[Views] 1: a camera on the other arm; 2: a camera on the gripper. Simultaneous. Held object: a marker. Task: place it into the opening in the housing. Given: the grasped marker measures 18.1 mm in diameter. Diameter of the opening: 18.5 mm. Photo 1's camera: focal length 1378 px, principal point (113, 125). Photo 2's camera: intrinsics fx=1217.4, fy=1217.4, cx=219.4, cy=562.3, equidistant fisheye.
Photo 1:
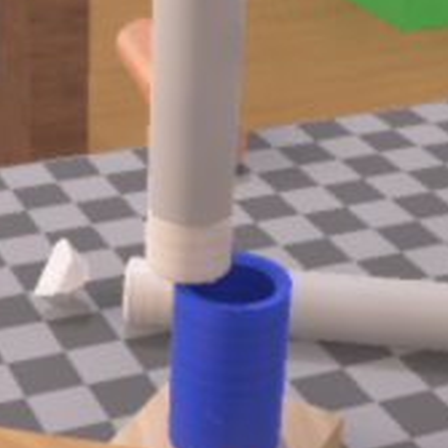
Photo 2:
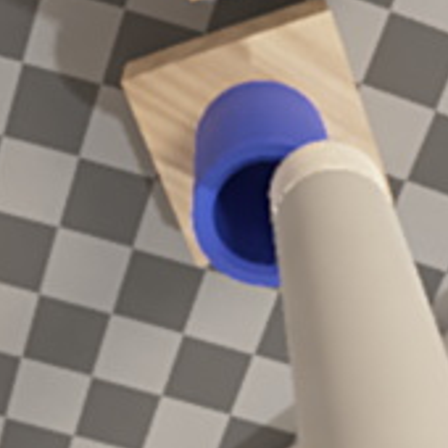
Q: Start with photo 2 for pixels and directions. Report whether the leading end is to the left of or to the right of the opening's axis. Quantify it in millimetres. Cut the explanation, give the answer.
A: right, 10 mm

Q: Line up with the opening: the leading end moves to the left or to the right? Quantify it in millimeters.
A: left, 10 mm

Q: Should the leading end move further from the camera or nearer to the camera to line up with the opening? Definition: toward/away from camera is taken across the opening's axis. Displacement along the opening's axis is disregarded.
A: further

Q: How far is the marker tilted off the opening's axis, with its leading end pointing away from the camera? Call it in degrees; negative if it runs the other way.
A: 0
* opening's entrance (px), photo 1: (232, 279)
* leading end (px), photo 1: (187, 265)
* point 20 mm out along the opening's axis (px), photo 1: (237, 195)
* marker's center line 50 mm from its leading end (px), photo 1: (196, 48)
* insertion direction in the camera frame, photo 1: [-0.01, 0.92, 0.40]
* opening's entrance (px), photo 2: (269, 216)
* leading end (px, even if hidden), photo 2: (327, 192)
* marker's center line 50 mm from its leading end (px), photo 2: (360, 331)
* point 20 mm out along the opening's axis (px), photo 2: (275, 265)
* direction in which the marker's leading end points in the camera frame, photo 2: [0.00, -0.61, 0.80]
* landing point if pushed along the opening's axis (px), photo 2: (326, 190)
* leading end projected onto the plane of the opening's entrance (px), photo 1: (187, 269)

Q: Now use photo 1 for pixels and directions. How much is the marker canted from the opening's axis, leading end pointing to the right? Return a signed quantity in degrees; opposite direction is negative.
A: 0
